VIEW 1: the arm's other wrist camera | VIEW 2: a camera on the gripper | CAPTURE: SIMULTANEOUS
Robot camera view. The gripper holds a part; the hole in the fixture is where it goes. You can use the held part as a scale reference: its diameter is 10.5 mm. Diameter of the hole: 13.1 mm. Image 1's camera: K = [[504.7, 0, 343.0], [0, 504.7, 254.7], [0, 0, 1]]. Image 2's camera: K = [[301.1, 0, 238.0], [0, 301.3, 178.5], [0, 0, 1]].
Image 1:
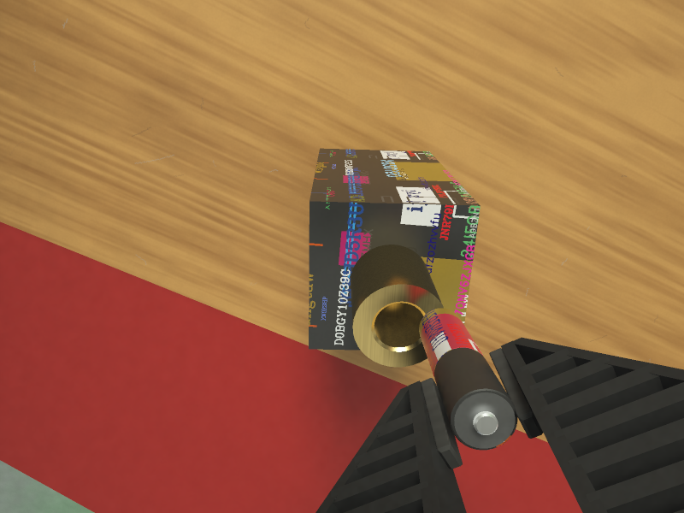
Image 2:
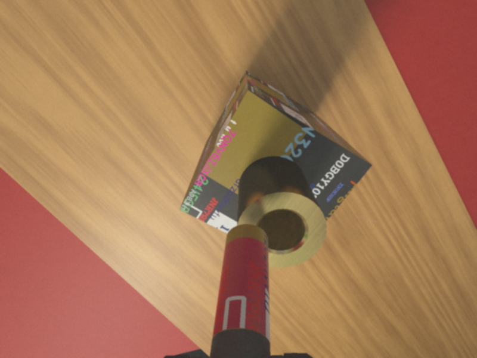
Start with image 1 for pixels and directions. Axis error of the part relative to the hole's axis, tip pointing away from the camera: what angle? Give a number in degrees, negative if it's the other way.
11

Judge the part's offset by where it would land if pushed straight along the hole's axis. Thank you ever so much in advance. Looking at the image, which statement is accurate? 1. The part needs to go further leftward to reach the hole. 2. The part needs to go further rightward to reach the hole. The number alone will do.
1

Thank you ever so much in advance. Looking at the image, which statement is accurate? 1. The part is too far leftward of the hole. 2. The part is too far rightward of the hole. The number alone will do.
2
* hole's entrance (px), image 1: x=400, y=327
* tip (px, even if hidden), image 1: x=440, y=328
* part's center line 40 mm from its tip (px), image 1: x=478, y=408
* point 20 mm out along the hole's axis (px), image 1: x=410, y=373
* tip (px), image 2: x=247, y=238
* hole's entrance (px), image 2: x=281, y=232
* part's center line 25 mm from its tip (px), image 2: x=241, y=338
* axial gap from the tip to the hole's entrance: 5.6 mm
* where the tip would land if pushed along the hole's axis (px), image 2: x=246, y=226
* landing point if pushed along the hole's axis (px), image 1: x=436, y=317

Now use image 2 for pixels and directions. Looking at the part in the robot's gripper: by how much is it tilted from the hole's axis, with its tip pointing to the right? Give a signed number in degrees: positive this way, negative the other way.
4

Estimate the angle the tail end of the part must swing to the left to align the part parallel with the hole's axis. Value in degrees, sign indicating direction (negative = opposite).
-4
